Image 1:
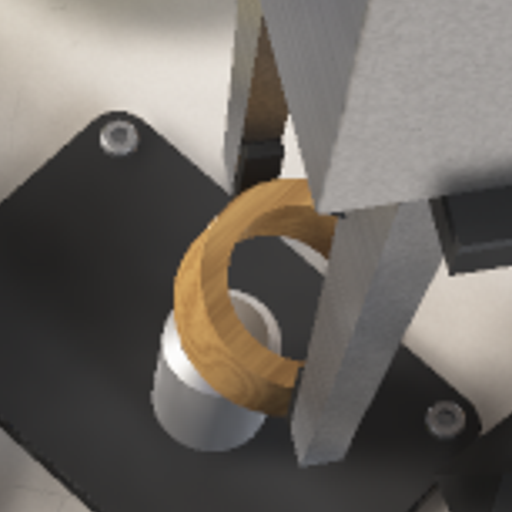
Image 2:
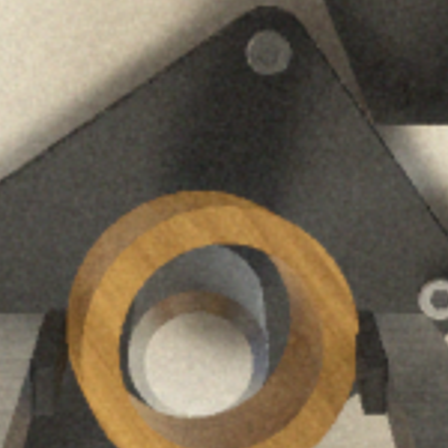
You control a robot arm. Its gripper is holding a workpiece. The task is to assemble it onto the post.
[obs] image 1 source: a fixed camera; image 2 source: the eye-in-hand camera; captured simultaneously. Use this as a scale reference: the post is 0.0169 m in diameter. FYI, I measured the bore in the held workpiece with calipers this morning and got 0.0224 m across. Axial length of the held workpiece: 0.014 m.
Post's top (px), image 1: [223, 335]
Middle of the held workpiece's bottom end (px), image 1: [275, 311]
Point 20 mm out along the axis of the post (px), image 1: [237, 271]
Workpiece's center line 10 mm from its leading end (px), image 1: [296, 292]
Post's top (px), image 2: [198, 364]
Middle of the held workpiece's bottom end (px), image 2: [196, 320]
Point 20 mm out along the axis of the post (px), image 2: [197, 435]
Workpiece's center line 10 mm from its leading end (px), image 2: [214, 339]
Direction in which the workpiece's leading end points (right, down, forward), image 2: [-0.20, -0.03, 0.98]
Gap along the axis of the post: 5 mm
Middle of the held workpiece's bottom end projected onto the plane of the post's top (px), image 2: [196, 306]
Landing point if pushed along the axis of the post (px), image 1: [272, 326]
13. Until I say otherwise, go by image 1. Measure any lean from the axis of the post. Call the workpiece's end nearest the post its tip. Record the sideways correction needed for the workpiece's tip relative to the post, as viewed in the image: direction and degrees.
Right, 12°
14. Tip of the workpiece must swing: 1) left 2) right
2
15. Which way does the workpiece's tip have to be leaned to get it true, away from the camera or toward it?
Toward
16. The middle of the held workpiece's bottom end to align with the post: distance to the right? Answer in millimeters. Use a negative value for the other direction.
-6
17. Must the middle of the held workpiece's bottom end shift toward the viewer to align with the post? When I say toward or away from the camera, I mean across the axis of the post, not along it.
Yes
